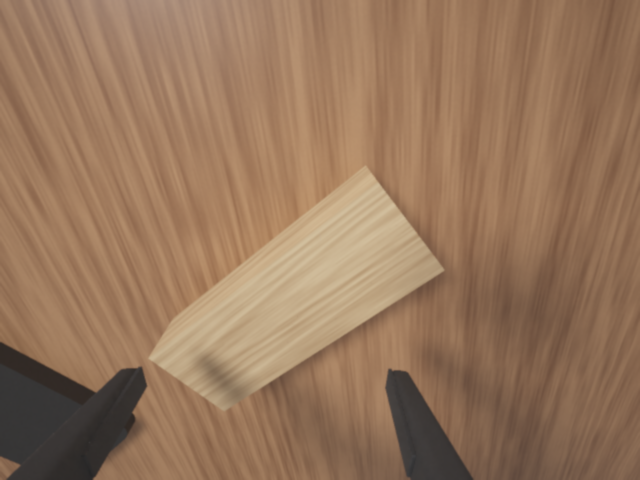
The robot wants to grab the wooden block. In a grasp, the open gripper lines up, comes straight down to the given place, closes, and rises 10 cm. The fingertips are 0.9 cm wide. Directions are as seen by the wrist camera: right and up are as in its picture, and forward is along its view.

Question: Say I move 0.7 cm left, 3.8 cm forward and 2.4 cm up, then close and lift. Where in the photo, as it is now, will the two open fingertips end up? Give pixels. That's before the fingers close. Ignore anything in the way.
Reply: (176, 288) and (353, 291)

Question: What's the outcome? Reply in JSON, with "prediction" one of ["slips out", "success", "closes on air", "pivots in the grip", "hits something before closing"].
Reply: {"prediction": "hits something before closing"}

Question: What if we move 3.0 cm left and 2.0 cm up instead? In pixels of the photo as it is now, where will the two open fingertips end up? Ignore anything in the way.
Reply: (56, 316) and (299, 319)
